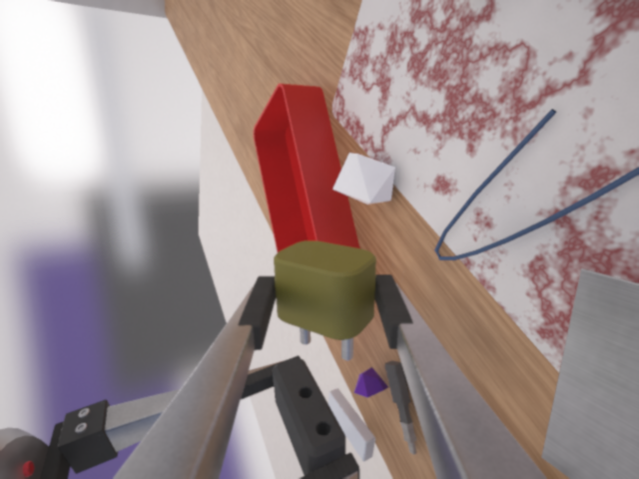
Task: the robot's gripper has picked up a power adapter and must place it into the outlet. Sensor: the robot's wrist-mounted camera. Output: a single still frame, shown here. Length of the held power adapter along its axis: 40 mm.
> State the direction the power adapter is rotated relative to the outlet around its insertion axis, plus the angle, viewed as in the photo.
counterclockwise, 34°

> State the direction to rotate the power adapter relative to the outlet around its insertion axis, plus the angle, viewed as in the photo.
clockwise, 34°

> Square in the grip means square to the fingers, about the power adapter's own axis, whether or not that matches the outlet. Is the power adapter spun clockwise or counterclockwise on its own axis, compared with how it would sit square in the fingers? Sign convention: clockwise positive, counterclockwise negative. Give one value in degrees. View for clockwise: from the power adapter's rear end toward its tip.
31

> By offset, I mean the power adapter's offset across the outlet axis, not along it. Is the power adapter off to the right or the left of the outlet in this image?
The right

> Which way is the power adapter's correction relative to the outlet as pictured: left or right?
Left

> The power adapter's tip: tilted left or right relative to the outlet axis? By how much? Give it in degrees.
0°

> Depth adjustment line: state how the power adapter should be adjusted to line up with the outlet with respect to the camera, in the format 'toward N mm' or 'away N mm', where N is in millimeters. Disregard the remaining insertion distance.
toward 3.2 mm

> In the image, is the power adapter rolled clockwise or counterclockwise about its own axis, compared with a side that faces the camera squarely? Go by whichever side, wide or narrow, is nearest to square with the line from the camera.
clockwise

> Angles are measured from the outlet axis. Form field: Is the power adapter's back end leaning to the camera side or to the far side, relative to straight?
The back end leans 7° to the far side.

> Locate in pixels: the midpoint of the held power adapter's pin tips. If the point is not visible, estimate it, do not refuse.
x=325, y=349

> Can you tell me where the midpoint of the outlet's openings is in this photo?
x=314, y=409

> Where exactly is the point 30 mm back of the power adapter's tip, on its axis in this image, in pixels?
x=324, y=279

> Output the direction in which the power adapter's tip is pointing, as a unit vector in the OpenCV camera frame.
[0.02, 0.95, 0.31]

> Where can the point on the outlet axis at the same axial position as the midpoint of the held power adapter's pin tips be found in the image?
x=312, y=355

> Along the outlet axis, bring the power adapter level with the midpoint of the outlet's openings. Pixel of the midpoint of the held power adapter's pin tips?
x=325, y=402
